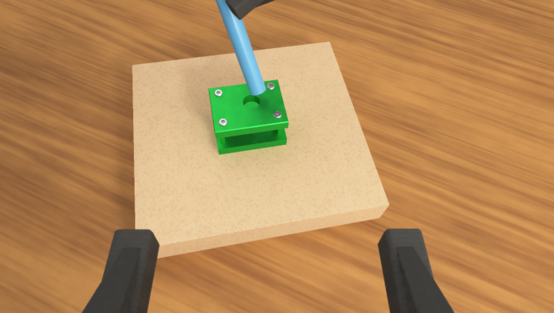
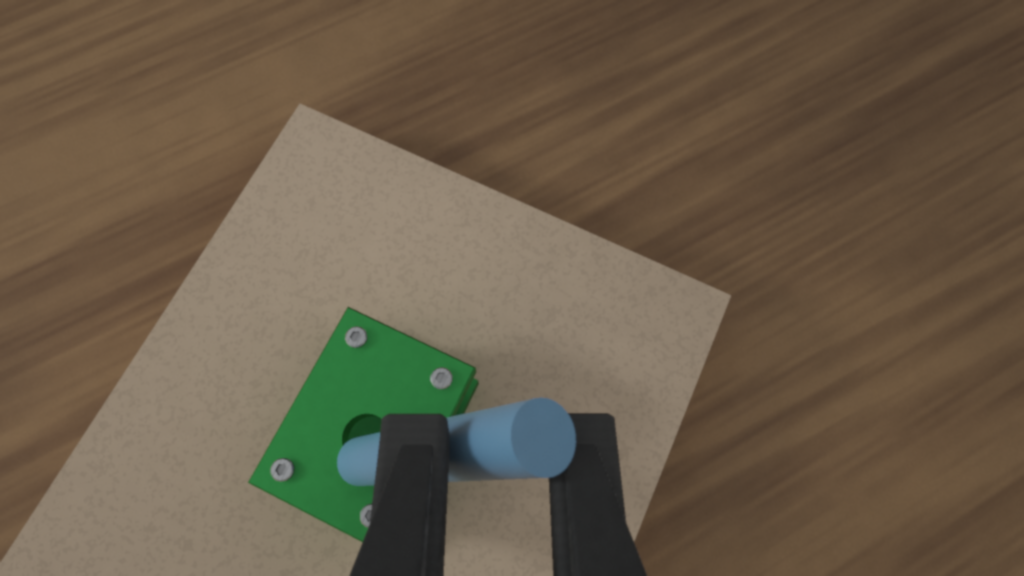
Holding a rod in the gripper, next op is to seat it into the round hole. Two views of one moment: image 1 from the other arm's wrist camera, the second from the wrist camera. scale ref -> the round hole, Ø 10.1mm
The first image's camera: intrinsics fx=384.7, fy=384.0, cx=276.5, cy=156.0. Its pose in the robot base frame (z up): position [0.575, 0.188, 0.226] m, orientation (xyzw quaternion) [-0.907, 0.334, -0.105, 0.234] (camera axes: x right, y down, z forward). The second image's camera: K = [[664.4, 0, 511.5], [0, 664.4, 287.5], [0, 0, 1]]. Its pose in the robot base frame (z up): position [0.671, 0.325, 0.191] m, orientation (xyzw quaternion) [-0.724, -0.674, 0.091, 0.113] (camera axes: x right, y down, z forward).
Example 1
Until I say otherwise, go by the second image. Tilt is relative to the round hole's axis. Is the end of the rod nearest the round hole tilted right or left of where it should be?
left
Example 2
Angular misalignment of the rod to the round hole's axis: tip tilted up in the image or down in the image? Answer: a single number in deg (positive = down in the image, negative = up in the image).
0.8
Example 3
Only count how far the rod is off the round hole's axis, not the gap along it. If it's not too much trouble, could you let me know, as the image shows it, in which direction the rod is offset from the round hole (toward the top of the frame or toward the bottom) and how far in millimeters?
Toward the bottom of the frame, 5 mm
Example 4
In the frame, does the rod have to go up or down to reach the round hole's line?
It has to go up in the frame.
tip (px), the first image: (258, 91)
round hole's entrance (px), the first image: (251, 101)
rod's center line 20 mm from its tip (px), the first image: (246, 59)
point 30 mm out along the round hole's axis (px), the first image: (250, 65)
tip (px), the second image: (360, 461)
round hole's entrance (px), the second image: (365, 437)
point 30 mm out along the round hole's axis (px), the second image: (331, 424)
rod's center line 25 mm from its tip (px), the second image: (410, 454)
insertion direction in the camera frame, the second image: [-0.02, 0.29, 0.96]
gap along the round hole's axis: 6 mm
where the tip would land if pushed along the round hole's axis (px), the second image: (365, 462)
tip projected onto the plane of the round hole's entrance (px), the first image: (258, 97)
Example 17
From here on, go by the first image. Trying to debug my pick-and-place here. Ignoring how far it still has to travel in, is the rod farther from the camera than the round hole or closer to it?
Farther
